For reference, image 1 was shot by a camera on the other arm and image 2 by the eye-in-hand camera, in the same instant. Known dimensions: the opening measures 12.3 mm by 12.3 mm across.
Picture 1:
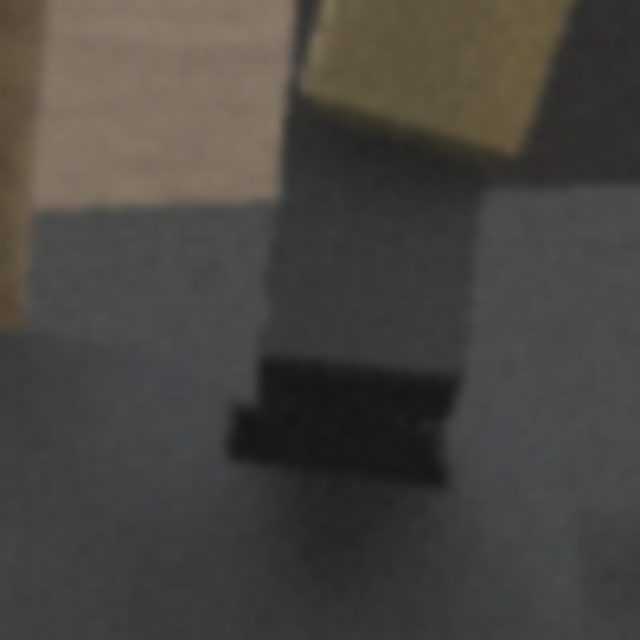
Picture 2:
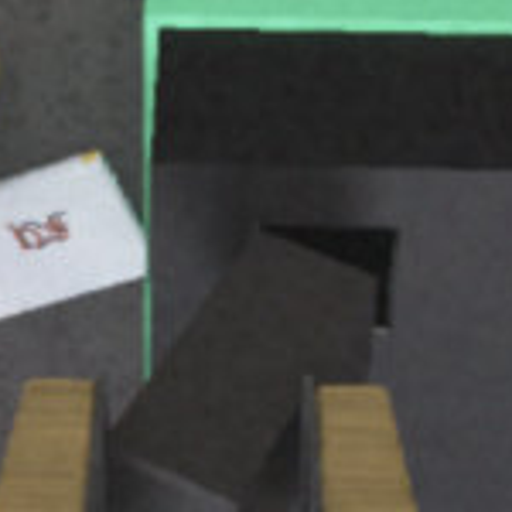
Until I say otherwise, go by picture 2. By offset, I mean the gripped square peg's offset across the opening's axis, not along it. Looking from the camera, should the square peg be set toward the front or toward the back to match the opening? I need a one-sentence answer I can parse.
It should be set toward the back.

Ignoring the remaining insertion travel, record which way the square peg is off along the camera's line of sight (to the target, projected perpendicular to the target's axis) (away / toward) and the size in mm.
Toward, 0.9 mm

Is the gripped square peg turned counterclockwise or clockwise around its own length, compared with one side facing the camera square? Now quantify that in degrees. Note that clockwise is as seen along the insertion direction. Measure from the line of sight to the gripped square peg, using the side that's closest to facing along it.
21° counterclockwise

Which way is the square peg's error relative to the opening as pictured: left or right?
Left

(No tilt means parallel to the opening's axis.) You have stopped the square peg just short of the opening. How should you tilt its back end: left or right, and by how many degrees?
Right, 28°

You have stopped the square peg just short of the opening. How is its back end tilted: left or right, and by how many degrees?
Left, 28°
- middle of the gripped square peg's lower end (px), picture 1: (357, 396)
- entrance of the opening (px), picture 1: (337, 443)
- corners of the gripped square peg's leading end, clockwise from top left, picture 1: (269, 366), (454, 386), (441, 425), (263, 405)
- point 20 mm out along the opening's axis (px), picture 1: (381, 115)
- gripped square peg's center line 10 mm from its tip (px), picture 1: (372, 232)
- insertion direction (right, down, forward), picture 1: [-0.12, 0.98, 0.19]
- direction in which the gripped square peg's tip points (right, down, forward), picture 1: [-0.11, 0.95, -0.30]
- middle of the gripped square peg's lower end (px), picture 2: (316, 296)
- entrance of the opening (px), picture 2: (324, 281)
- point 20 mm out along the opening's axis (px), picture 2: (335, 460)
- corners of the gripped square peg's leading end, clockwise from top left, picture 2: (265, 231), (373, 275), (367, 362), (262, 317)
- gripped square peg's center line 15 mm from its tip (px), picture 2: (239, 414)
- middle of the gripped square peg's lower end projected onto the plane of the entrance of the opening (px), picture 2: (315, 274)
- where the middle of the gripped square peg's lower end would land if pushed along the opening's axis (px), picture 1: (351, 441)
